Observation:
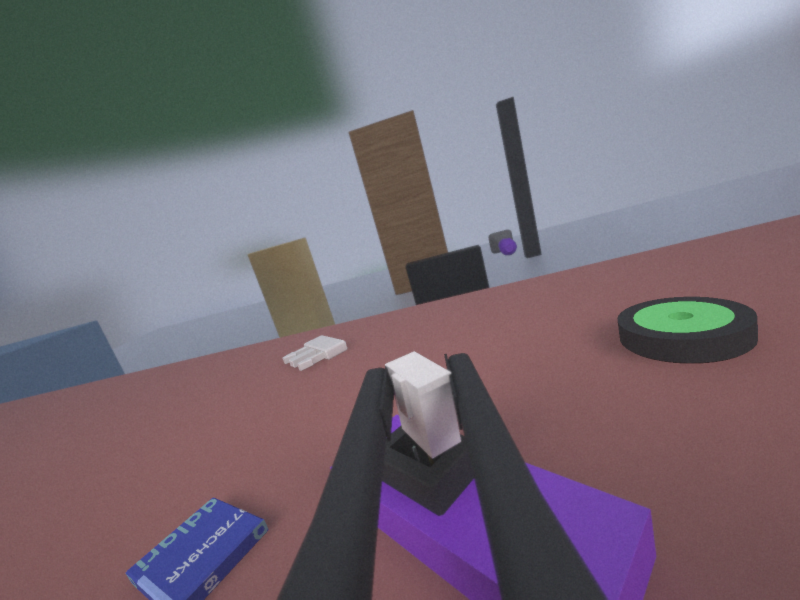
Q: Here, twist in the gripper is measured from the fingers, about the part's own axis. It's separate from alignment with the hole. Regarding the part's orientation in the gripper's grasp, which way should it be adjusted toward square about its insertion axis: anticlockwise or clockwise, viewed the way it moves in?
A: Clockwise
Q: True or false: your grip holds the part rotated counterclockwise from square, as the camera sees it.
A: True
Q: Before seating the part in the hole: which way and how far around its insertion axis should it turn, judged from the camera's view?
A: counterclockwise 15.6°
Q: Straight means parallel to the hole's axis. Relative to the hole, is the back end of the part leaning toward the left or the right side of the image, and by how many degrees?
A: Toward the right side, 3.6 degrees
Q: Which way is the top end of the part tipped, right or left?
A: It's tipped right.
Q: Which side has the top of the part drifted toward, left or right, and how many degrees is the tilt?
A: Right, 3.6°
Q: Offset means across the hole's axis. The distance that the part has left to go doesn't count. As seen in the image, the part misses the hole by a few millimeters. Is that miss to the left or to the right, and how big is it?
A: To the right, 3.4 mm
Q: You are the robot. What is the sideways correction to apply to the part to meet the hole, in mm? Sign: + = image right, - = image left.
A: -3.4 mm
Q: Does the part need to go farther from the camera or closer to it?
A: Farther from the camera, by 4.0 mm.
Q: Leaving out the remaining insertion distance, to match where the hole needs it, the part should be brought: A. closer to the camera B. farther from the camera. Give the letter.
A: B
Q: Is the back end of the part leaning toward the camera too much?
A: Yes
